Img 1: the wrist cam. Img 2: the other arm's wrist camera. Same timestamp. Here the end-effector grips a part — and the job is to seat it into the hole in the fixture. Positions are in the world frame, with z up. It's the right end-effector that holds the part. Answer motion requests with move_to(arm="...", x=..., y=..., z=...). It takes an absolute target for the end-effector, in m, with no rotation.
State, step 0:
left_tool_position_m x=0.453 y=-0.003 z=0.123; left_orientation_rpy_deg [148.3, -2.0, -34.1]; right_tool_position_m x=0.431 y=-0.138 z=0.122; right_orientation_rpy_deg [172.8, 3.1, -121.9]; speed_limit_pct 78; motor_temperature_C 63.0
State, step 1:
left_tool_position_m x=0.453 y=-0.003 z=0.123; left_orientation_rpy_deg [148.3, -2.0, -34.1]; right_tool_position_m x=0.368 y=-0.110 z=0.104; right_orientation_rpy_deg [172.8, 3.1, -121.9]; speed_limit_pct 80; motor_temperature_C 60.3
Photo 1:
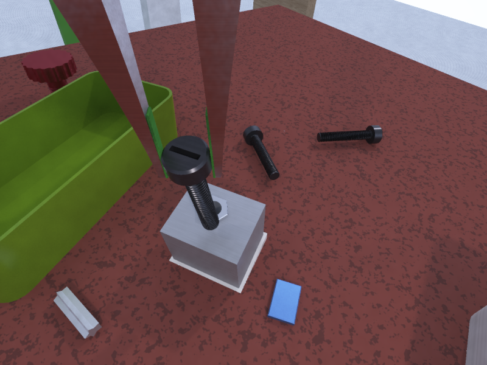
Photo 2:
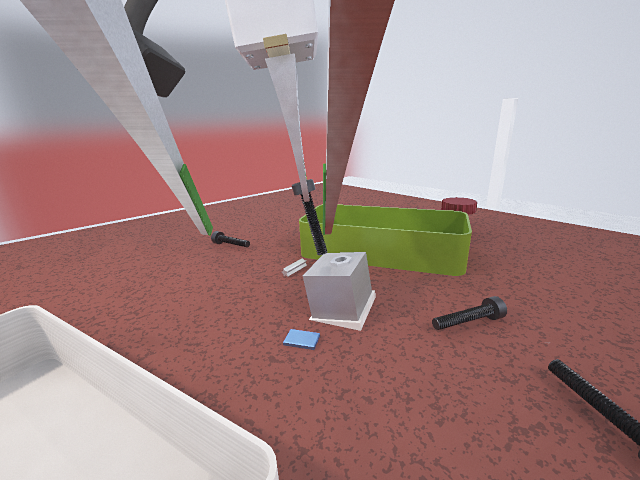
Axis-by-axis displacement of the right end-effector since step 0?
x=-0.063 y=0.028 z=-0.018
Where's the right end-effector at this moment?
x=0.368 y=-0.110 z=0.104
